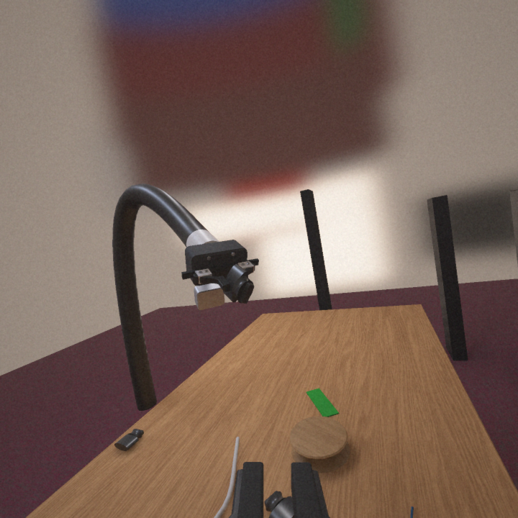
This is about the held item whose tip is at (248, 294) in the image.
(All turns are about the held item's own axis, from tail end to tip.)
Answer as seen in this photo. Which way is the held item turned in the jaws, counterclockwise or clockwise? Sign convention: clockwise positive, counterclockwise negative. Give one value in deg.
27

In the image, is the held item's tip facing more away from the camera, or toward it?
toward

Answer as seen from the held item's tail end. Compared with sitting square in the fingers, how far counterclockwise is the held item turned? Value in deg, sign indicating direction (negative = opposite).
27
